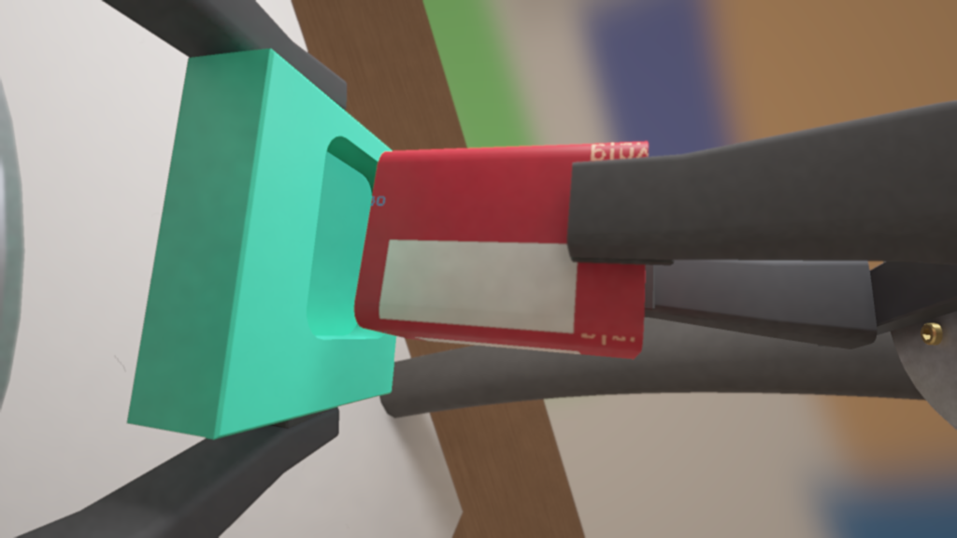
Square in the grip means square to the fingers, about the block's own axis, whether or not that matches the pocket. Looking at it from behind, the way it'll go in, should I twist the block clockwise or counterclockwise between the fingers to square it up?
clockwise

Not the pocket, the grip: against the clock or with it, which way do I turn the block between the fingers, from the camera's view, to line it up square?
with

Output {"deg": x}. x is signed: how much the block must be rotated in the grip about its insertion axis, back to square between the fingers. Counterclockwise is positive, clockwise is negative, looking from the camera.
{"deg": -4}

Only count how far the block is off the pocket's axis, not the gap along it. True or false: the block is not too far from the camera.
False

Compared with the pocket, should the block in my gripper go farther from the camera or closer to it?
It should go closer to the camera.

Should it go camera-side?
Yes.

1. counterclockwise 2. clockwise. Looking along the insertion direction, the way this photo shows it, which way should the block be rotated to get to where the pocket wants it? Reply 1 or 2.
1

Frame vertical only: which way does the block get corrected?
Toward the top

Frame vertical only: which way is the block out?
Toward the bottom

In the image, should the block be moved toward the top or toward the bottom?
Top
